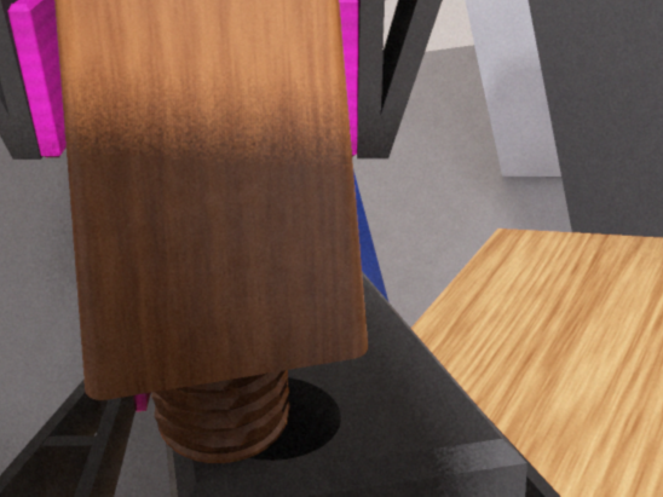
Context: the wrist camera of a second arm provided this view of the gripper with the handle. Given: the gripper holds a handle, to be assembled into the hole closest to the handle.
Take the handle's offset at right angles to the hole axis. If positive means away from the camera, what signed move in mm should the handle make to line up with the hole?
+1.5 mm

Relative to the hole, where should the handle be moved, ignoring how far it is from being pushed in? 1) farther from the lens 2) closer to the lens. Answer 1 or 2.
1

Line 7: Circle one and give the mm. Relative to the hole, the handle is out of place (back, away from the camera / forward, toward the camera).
Forward, toward the camera, 1.5 mm

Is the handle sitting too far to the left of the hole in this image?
Yes

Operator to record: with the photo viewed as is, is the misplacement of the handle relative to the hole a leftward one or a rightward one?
Leftward

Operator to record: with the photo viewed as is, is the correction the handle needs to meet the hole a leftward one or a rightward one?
Rightward

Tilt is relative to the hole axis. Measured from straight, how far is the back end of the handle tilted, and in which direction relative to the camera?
9°, toward the camera
